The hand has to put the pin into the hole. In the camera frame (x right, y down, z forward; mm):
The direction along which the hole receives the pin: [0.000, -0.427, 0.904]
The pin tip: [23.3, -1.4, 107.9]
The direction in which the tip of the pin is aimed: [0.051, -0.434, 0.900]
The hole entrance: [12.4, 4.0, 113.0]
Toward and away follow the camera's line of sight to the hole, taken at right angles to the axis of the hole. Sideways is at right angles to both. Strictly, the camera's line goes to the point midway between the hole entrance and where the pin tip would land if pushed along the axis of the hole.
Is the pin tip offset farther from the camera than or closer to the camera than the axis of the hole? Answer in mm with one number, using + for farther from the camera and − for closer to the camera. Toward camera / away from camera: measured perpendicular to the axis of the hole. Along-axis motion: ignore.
-2.8
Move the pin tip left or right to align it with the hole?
left
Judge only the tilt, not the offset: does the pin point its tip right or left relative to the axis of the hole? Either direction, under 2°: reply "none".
right
